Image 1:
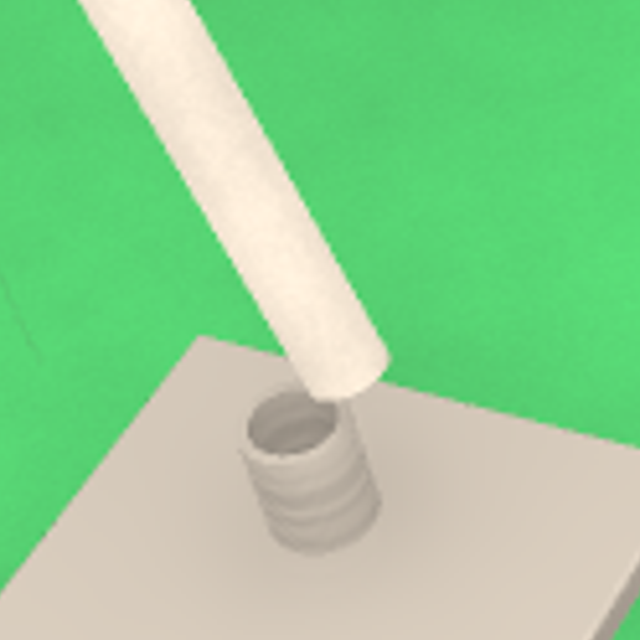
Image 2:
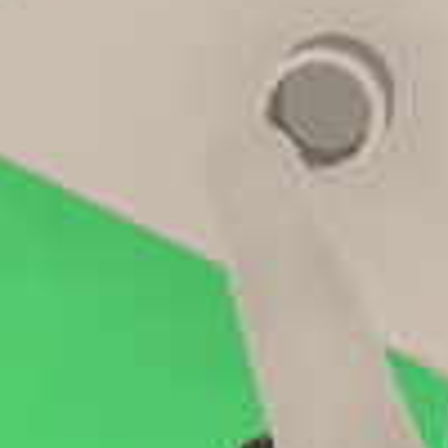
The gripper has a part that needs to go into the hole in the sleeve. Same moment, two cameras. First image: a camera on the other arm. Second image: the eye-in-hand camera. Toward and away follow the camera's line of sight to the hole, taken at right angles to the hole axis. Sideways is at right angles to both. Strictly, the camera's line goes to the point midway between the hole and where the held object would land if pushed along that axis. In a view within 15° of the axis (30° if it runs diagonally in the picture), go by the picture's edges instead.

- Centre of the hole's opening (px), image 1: [292, 422]
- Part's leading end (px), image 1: [349, 373]
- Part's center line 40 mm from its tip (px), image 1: [152, 32]
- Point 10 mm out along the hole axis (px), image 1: [267, 349]
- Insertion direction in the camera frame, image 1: [0.05, 0.65, 0.76]
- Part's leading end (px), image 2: [252, 172]
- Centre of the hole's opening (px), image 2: [319, 115]
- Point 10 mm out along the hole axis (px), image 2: [307, 131]
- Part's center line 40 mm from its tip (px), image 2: [323, 376]
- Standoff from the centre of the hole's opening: 1.4 mm
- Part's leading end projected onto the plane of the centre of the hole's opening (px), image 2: [254, 169]
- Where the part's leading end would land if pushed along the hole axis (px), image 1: [352, 383]
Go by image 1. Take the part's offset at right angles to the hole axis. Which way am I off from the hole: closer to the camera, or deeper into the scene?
Deeper into the scene.
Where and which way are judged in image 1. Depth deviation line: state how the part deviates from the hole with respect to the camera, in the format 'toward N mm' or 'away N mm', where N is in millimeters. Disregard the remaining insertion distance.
away 2.7 mm
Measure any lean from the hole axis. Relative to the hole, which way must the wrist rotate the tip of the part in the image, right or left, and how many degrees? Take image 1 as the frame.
Left, 10 degrees
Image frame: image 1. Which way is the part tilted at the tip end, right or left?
Right
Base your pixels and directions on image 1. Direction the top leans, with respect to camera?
Away from the camera.
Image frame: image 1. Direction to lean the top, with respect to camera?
Toward the camera.
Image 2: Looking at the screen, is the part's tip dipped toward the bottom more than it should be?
No
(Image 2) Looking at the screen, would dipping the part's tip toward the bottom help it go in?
Yes
